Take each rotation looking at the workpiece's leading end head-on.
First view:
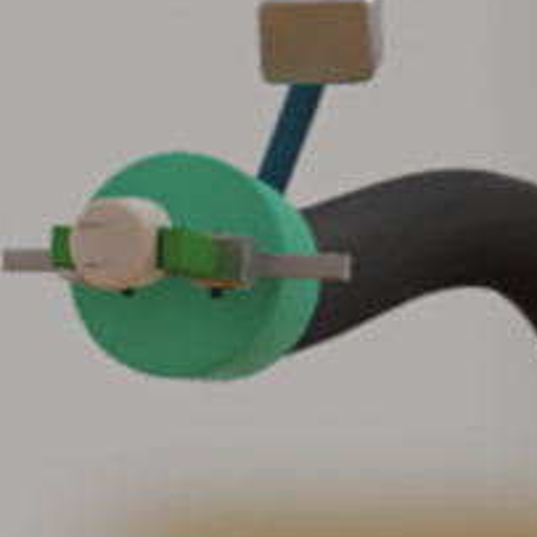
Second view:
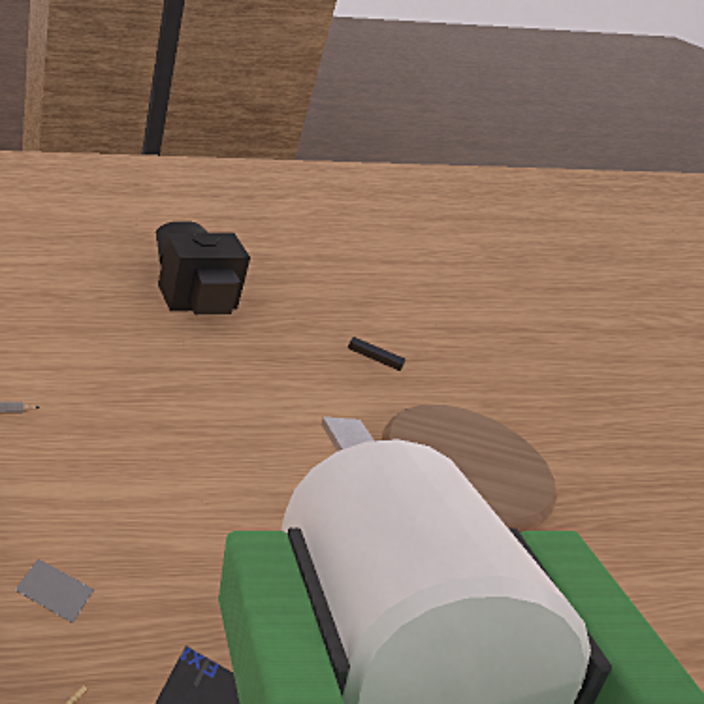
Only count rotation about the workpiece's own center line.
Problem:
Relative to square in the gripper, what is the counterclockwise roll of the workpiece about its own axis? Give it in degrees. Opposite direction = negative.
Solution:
+5.0

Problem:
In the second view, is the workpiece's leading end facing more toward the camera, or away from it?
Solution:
away
